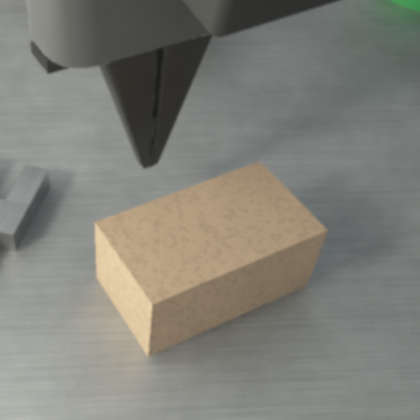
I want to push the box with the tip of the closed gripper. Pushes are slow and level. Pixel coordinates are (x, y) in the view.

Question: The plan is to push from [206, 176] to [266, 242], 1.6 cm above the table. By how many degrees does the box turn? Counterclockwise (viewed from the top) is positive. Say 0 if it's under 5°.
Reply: -30
